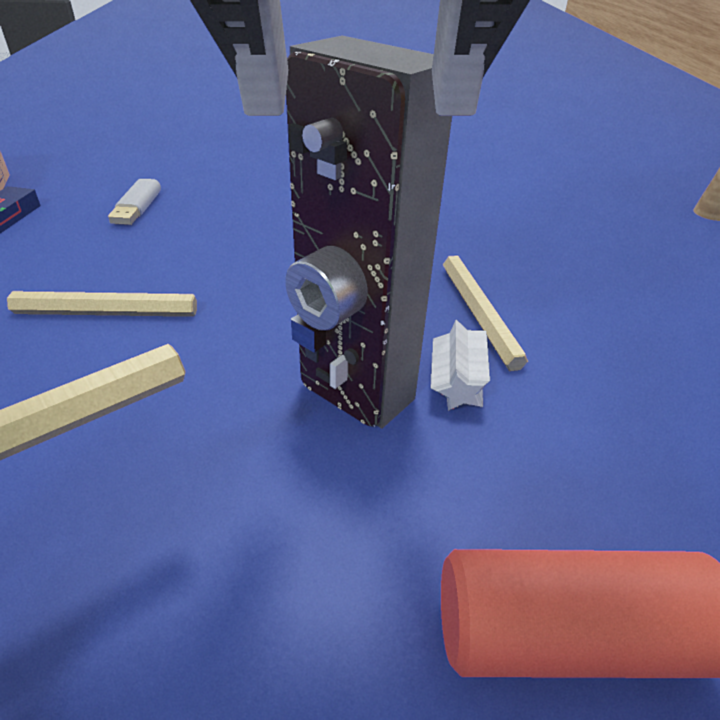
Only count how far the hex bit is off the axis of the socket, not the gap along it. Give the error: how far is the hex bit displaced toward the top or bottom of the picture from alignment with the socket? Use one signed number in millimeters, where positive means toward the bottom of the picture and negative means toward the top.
-2.9 mm

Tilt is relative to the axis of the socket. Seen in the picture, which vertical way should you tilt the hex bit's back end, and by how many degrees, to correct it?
Down, 8°

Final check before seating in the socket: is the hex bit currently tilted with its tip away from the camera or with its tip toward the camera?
It is tilted with its tip 9° toward the camera.

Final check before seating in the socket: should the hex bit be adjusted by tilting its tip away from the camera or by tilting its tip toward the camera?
It should be adjusted by tilting its tip 9° away from the camera.
